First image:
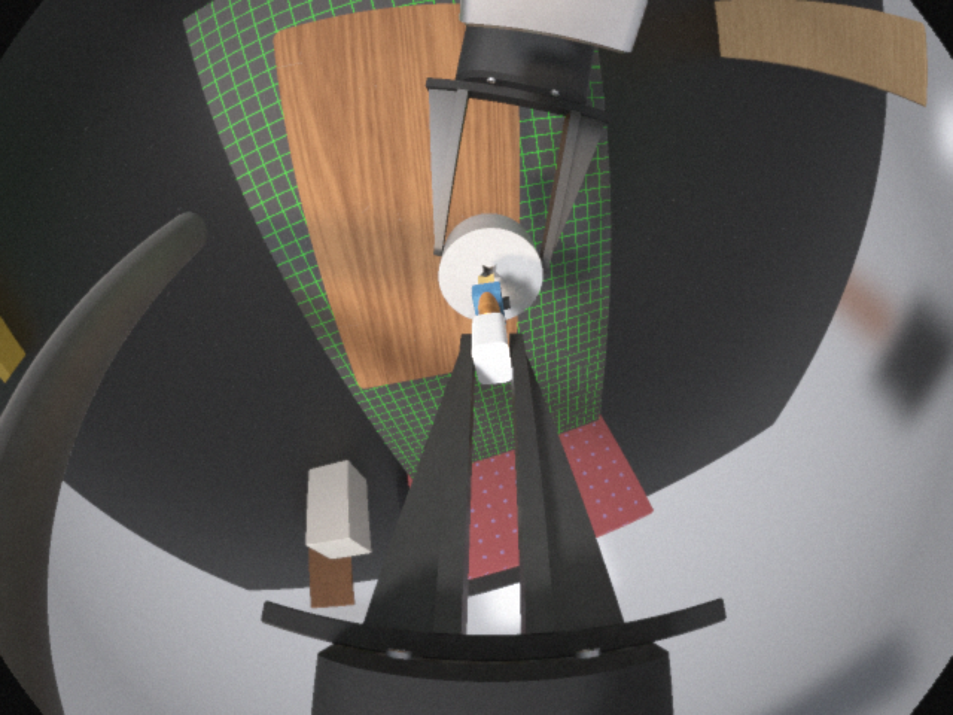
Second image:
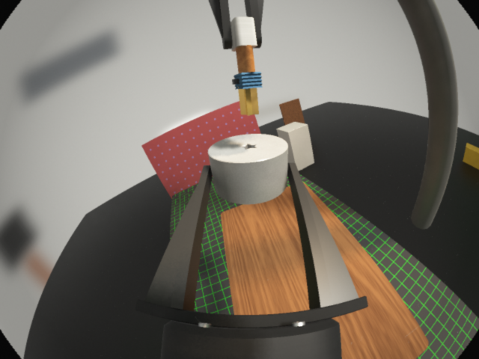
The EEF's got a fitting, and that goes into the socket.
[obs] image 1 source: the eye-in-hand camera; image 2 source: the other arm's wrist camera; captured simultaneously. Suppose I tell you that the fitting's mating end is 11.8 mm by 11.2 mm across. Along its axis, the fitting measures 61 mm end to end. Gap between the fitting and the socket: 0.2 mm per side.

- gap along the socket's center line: 23.9 mm
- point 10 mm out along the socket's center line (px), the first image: (490, 282)
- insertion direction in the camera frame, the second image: [0.10, 0.86, 0.51]
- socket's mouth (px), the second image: (249, 146)
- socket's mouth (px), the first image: (489, 274)

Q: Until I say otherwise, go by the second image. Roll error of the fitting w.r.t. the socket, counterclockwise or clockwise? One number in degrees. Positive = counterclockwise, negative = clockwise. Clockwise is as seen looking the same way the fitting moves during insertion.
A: 7
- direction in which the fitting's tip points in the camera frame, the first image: [0.00, -0.62, 0.79]

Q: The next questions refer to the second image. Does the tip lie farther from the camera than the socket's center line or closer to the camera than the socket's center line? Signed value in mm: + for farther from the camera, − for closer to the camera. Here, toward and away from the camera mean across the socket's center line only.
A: -5.6
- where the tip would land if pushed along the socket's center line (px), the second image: (253, 148)
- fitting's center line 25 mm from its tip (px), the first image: (489, 309)
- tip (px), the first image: (487, 283)
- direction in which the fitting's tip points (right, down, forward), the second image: [0.11, 0.86, 0.51]
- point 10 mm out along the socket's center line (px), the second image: (247, 132)
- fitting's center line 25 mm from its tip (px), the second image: (246, 75)
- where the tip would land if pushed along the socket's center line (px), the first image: (486, 264)
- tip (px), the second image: (250, 113)
